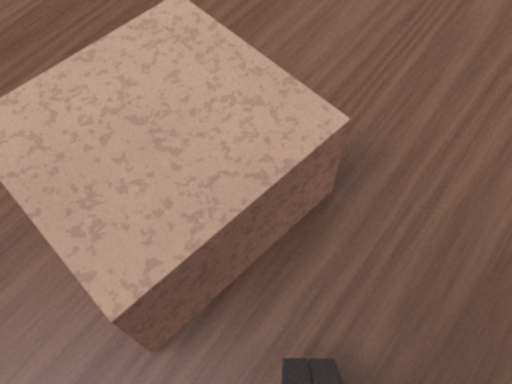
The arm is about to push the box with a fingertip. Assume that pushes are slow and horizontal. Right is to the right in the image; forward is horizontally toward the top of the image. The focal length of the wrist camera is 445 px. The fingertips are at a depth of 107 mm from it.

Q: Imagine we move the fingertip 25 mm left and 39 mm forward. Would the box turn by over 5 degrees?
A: No.

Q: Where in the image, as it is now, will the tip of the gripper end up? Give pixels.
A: (210, 234)

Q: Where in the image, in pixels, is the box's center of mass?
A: (166, 161)
